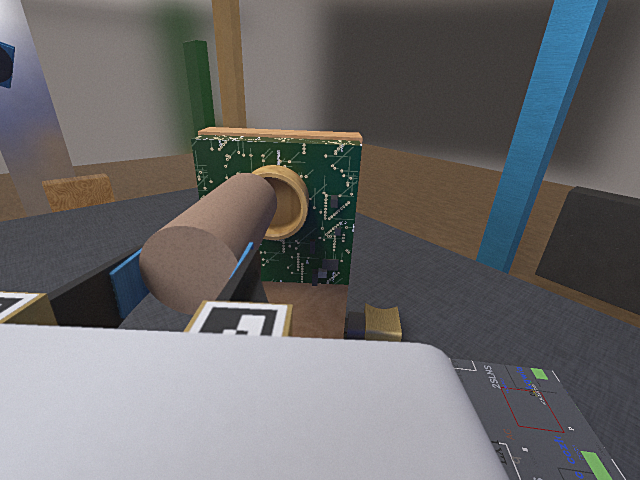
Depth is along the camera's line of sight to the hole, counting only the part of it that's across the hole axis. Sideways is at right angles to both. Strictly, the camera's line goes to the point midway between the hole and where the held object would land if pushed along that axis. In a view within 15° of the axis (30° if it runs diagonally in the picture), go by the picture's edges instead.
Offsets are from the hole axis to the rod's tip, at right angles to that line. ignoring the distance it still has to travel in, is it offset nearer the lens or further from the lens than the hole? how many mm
nearer the lens, 3 mm
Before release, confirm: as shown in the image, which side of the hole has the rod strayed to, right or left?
Left
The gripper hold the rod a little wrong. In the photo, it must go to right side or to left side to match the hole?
Right side
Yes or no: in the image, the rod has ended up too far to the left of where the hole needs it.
Yes
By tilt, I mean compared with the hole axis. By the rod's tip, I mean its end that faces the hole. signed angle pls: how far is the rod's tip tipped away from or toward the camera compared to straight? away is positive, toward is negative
+3°
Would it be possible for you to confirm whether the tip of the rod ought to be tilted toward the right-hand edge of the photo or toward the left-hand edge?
It ought to be tilted toward the left-hand edge.
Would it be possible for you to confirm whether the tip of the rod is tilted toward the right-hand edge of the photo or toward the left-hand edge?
It is tilted toward the right-hand edge.
